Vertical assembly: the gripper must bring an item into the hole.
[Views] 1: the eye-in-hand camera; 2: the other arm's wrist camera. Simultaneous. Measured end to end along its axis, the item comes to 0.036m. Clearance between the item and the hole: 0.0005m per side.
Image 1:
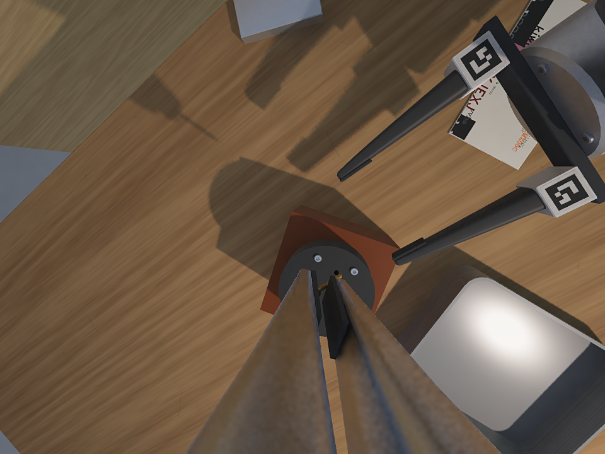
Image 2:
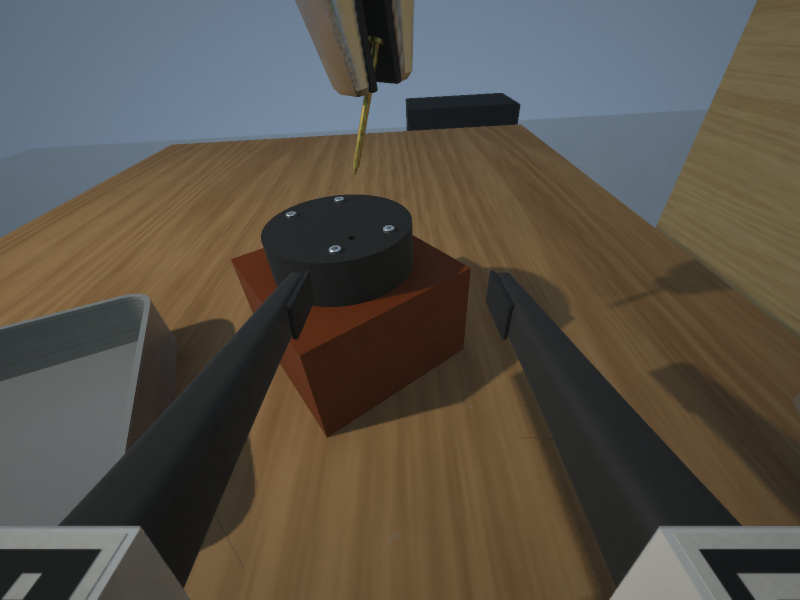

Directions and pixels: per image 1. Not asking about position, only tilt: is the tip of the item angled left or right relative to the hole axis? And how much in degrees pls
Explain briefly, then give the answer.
Tip at [341, 274]
30 mm back along its center line: [320, 288]
If it were straight, that would be at [342, 299]
The difference has a component of 22.5 px left
At about 2.4 px/mm, that's 22.5 / 2.4 = 9.4 mm
Its back end leans asin(9.4 / 30) = 18° that way, so its tip points right
=> right, 18 degrees
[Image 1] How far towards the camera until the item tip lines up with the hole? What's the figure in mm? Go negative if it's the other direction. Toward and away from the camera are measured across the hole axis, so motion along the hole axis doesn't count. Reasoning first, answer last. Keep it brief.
Image 1: tip at [341, 274], hole at [336, 272]
Image 2: tip at [354, 175], hole at [352, 237]
Let g be the gap along the axis, d the offset away from image 1's camera, and s the offset to the right in image 1
s ≈ 3.1 mm
In image 1 it looks 1.0 mm out along the axis: 0.33 g + 0.94 d - 0.03 s = 1.0
In image 2 it looks 19.4 mm out along the axis: 0.89 g + 0.32 d - 0.34 s = 19.4
Solving: g = 25.8 mm, d = -7.9 mm
=> -7.9
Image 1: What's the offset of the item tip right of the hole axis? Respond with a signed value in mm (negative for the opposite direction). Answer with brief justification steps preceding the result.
Tip at [341, 274], hole at [336, 272]
Gap along the axis ≈ 25.9 mm
Pushed straight in, it lands at [341, 260]
Its miss has a component of 5.1 px right
Scale that way ≈ 1.62 px/mm
Offset = 5.1 / 1.62 = 3.1 mm
=> 3.1
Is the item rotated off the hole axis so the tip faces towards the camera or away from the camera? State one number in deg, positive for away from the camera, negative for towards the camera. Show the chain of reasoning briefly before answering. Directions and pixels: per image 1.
Tip at [341, 274]
30 mm back along its center line: [320, 288]
If it were straight, that would be at [342, 299]
The difference has a component of 8.5 px towards the camera
At about 2.25 px/mm, that's 8.5 / 2.25 = 3.8 mm
Its back end leans asin(3.8 / 30) = 7° that way, so its tip points away from the camera
=> 7
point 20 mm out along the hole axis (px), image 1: [336, 284]
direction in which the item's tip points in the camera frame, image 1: [0.44, -0.04, 0.90]
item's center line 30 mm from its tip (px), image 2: [372, 66]
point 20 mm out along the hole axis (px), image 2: [344, 186]
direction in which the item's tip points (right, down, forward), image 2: [-0.23, 0.87, 0.44]
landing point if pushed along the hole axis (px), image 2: [363, 246]
